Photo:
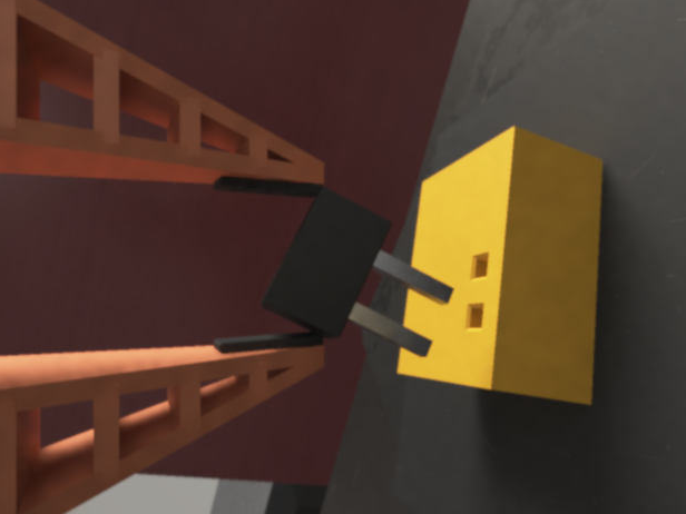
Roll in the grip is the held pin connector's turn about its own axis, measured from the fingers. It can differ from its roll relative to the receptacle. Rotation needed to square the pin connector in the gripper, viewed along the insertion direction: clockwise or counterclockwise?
Clockwise

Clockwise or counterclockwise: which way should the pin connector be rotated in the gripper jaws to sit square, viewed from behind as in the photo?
Clockwise

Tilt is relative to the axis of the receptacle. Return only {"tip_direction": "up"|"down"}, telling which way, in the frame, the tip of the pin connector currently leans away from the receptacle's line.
{"tip_direction": "down"}

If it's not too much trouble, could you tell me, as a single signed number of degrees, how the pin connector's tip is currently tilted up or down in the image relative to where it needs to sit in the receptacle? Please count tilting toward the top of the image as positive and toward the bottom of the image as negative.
-14°

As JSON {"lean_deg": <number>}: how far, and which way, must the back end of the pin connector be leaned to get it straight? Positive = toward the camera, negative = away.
{"lean_deg": 12}

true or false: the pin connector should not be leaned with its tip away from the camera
false

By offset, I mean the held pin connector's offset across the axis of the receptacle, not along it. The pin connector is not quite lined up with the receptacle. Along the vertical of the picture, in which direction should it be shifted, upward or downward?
Upward

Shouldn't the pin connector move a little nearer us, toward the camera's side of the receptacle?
No
